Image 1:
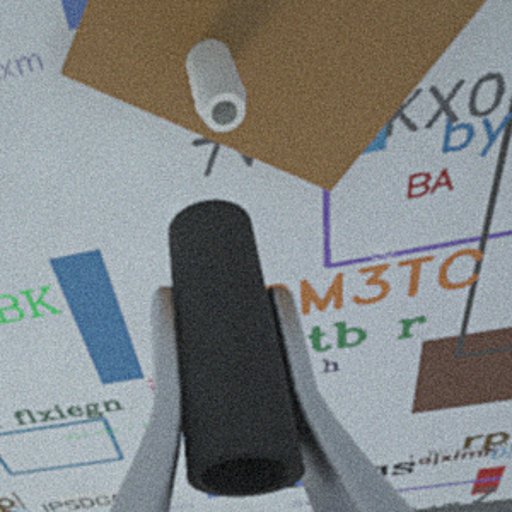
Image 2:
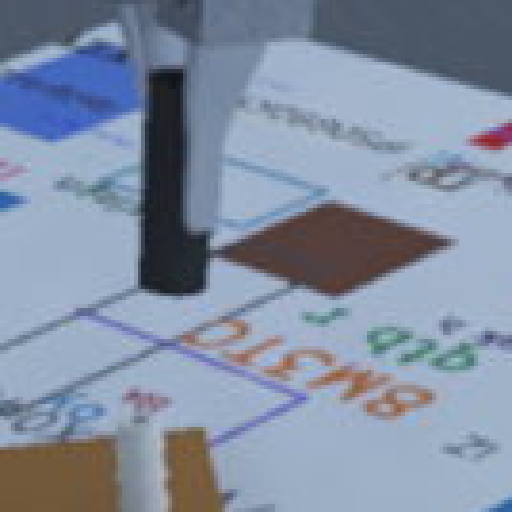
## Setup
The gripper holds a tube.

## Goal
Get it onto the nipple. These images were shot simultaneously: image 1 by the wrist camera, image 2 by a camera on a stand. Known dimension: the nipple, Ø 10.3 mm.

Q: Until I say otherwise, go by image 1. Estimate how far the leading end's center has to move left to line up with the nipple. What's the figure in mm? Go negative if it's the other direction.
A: -7.7
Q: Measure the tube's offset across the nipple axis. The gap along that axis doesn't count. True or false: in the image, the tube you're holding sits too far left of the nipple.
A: True
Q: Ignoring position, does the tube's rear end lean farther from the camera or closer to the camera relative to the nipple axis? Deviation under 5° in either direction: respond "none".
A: Farther
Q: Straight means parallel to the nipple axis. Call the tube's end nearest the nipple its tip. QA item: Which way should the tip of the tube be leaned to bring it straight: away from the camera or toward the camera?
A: The tip should be leaned 7.5° away from the camera.
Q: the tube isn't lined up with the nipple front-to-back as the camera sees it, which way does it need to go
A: forward, toward the camera
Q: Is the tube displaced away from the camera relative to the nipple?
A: Yes
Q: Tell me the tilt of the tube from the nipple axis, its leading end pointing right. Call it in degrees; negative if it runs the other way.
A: 2.7
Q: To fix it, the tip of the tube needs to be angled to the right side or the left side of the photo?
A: It needs to be angled to the left side.
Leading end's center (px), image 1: (209, 229)
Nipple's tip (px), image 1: (224, 112)
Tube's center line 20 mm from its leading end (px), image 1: (223, 326)
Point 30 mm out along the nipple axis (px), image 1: (251, 196)
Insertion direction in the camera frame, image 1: [0.00, -0.67, 0.74]
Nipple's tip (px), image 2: (137, 419)
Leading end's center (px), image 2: (172, 285)
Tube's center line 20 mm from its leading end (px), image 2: (178, 188)
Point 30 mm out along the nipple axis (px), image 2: (127, 281)
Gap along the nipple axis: 29.3 mm
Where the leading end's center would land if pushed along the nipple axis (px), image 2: (181, 420)
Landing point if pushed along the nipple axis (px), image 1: (192, 145)
